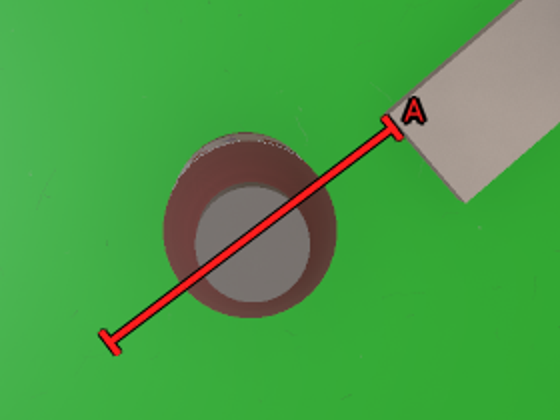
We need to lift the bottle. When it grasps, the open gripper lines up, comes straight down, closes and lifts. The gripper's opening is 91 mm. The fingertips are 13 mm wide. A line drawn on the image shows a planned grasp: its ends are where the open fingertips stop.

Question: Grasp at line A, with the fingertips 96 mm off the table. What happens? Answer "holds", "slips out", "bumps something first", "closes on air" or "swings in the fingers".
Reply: holds
